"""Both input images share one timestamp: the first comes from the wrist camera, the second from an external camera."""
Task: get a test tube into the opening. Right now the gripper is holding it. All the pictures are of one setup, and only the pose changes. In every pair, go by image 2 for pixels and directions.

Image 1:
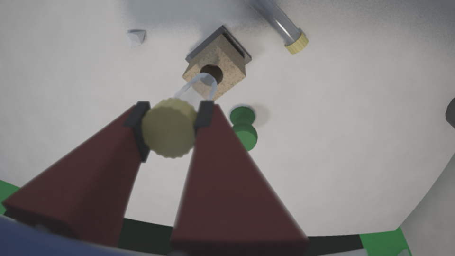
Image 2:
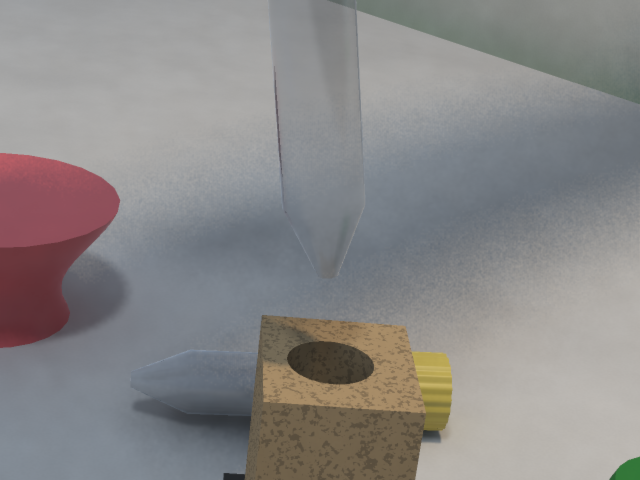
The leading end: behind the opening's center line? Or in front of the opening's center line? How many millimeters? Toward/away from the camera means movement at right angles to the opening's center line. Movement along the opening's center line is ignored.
Behind, 2 mm

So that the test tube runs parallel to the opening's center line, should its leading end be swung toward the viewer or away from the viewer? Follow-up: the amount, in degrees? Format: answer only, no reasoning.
Away, 3 deg

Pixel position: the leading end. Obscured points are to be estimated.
[327, 274]

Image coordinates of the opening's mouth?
[330, 362]

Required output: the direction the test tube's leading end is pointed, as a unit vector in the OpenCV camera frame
[0.06, 0.94, 0.34]

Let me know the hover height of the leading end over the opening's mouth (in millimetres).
22 mm

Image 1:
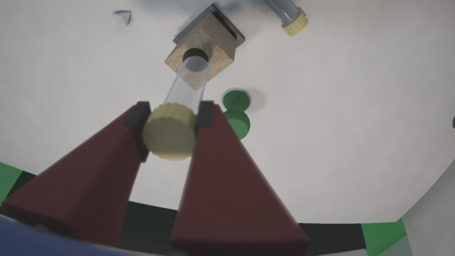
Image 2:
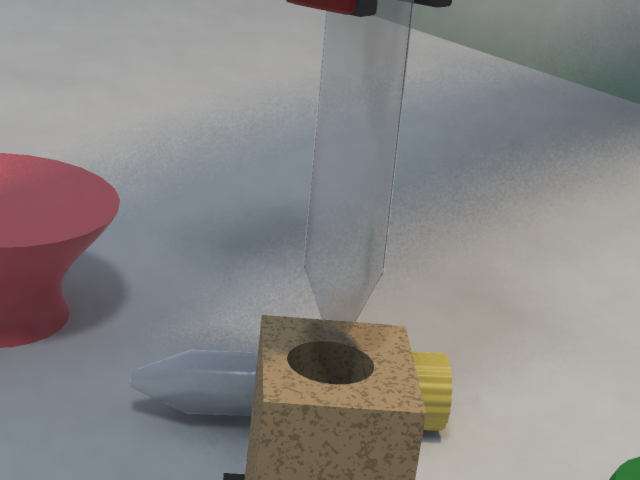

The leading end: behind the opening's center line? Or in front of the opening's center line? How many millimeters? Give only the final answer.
Behind, 5 mm

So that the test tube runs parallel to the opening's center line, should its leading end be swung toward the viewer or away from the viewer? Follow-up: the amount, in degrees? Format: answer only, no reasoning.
Away, 5 deg

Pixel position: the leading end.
[337, 334]

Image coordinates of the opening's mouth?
[330, 362]

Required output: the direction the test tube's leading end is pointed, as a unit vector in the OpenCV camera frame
[-0.09, 0.95, 0.31]

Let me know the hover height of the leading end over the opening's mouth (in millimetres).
5 mm

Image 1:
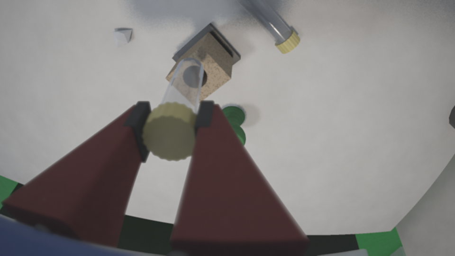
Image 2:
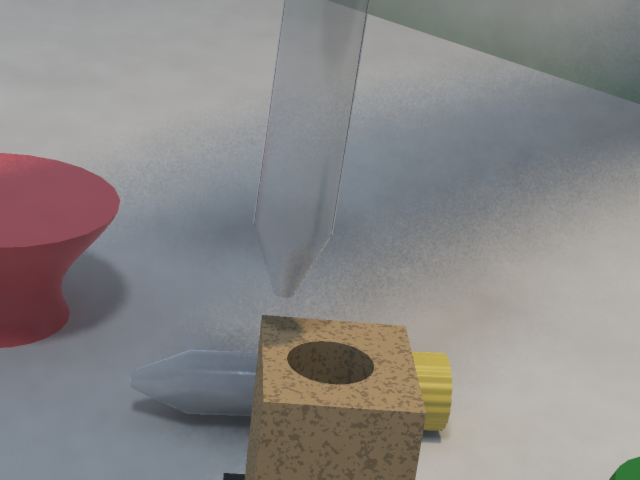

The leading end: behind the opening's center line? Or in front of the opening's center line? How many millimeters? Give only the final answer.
Behind, 11 mm

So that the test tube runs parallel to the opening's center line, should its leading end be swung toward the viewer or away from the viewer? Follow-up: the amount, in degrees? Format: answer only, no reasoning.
Away, 4 deg

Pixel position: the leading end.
[283, 293]

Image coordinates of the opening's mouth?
[330, 362]

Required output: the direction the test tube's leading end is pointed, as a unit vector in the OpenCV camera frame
[-0.15, 0.94, 0.31]

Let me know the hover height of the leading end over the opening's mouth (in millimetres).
11 mm

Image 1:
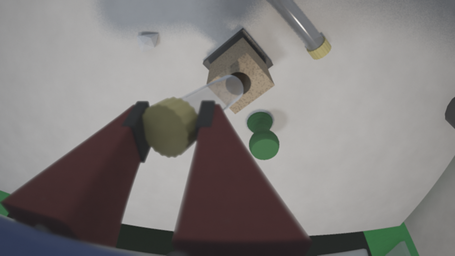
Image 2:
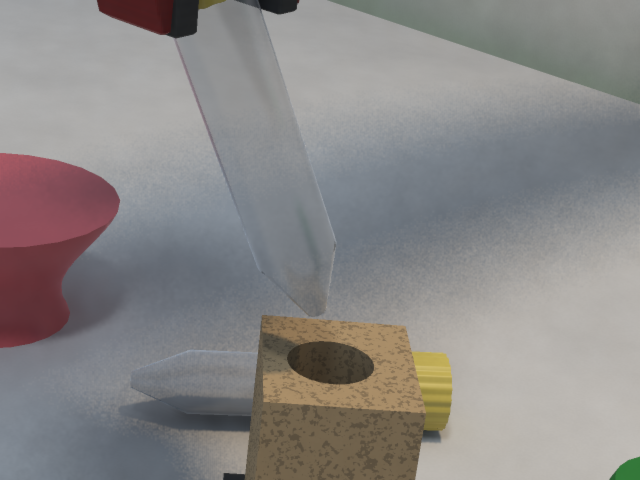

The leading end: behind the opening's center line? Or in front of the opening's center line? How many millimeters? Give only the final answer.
Behind, 3 mm

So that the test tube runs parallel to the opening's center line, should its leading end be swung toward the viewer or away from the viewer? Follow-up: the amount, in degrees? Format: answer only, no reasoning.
Toward, 12 deg

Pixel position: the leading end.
[316, 310]

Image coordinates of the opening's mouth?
[330, 362]

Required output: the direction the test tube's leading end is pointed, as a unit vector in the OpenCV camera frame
[0.27, 0.81, 0.52]

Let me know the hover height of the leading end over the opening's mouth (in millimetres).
12 mm

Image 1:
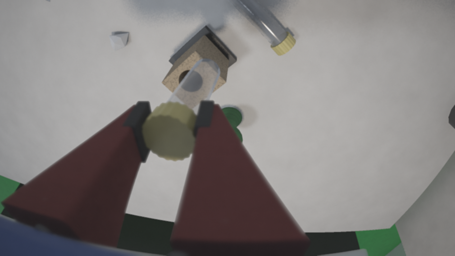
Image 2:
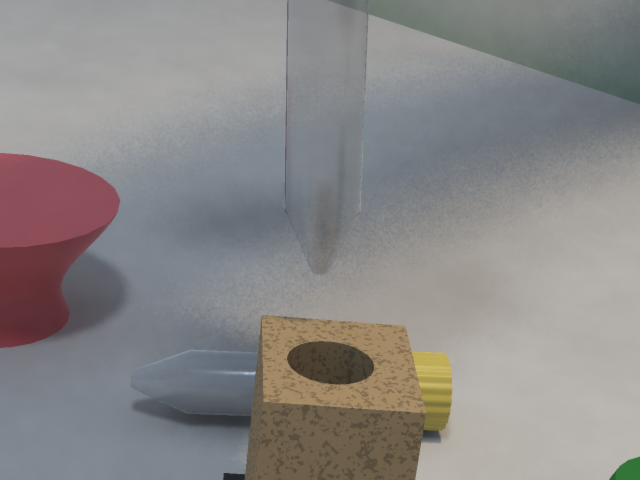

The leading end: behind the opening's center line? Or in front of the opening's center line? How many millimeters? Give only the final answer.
Behind, 28 mm

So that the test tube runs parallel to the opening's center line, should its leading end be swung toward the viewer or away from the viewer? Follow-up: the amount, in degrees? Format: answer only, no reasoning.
Toward, 2 deg

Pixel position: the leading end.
[320, 270]

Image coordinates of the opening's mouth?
[330, 362]

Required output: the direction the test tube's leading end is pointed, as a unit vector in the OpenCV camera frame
[-0.02, 0.91, 0.42]

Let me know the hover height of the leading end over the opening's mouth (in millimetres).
11 mm
